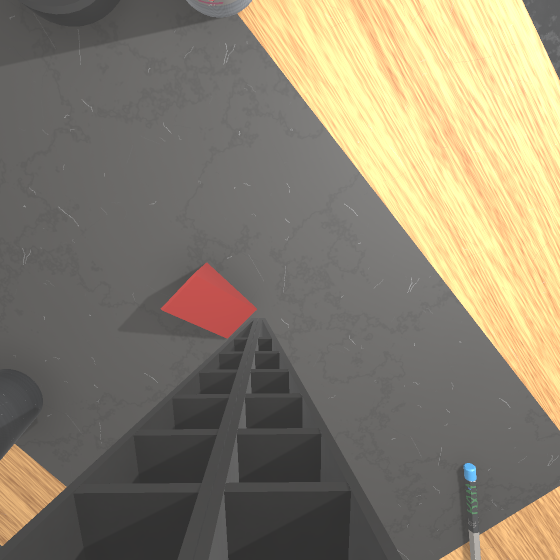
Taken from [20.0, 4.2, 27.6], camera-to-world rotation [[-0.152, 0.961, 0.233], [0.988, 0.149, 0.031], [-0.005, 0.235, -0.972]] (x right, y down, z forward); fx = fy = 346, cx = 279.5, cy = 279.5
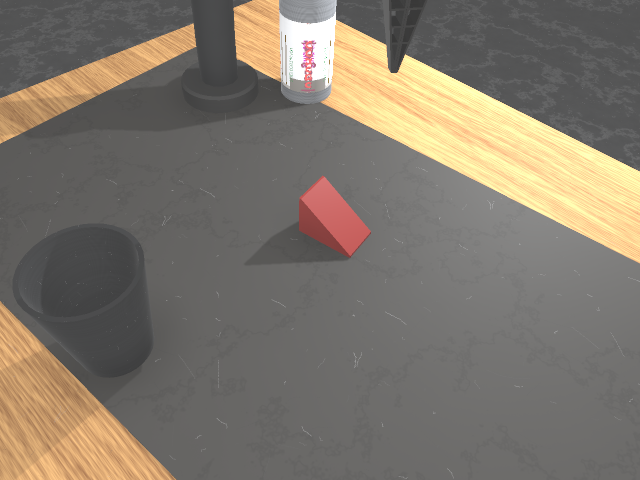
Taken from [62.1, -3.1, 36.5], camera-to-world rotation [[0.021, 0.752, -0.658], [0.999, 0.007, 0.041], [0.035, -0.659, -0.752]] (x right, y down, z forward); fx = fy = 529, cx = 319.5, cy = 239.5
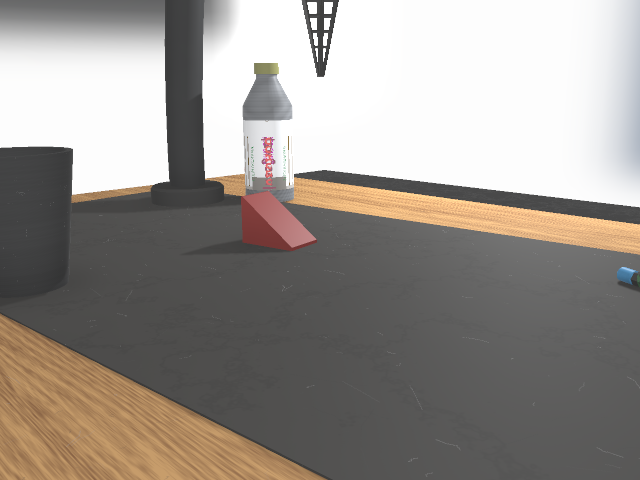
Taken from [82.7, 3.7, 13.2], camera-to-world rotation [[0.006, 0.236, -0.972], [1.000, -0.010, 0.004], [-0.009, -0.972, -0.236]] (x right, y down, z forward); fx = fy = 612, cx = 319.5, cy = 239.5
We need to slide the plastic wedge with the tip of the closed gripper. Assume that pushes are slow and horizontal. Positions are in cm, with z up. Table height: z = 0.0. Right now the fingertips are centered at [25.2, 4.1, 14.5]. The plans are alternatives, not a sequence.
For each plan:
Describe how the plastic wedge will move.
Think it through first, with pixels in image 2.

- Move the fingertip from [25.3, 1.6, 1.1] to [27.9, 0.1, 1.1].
Center of mass: [328, 217]
Path: [347, 195] to [333, 214]
The line of the push goes through the center of mass.
That leaves almost no lever to turn it.
Answer: It slides along with almost no turn.

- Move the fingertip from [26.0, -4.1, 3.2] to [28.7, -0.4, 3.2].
Center of mass: [328, 217]
Path: [287, 183] to [329, 204]
The line of the push goes through the center of mass.
That leaves almost no lever to turn it.
Answer: It slides along with almost no turn.

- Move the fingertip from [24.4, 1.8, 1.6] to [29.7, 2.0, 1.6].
Center of mass: [328, 217]
Path: [350, 184] to [355, 225]
Looking along the push, its line passes 2.3 cm left of the center of mass.
Pushing on the left turns it clockwise.
Answer: It slides, and turns clockwise by about 25° (seen from above).

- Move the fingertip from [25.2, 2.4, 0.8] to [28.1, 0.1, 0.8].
Center of mass: [328, 217]
Path: [356, 197] to [332, 218]
The line of the push goes through the center of mass.
That leaves almost no lever to turn it.
Answer: It slides along with almost no turn.

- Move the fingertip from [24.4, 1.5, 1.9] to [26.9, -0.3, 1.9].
Center of mass: [328, 217]
Path: [346, 182] to [328, 200]
Looking along the push, its line passes 1.0 cm right of the center of mass.
Pushing on the right turns it counterclockwise.
Answer: It slides, and turns counterclockwise by about 10° (seen from above).
